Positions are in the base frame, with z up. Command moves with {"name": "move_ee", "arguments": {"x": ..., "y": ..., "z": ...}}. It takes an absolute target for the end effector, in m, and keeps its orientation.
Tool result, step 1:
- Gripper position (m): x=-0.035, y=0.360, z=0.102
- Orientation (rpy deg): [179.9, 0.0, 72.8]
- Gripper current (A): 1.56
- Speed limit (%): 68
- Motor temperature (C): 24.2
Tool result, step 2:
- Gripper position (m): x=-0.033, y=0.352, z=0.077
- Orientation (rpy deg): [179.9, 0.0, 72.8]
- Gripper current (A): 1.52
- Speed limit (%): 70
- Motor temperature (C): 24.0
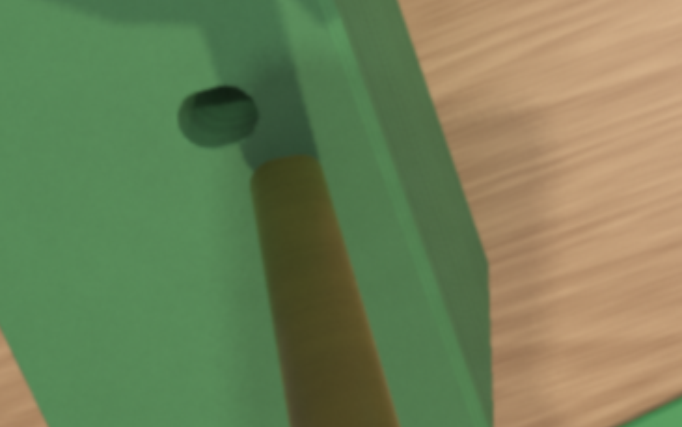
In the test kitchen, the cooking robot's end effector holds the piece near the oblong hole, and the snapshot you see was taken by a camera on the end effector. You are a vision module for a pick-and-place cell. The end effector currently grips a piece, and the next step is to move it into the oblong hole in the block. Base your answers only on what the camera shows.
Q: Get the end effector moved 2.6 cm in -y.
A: {"name": "move_ee", "arguments": {"x": -0.033, "y": 0.326, "z": 0.077}}
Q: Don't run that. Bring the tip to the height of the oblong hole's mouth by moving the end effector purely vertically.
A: {"name": "move_ee", "arguments": {"x": -0.033, "y": 0.352, "z": 0.074}}
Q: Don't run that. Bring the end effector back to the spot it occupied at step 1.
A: {"name": "move_ee", "arguments": {"x": -0.035, "y": 0.360, "z": 0.102}}
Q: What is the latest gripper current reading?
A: 1.52 A
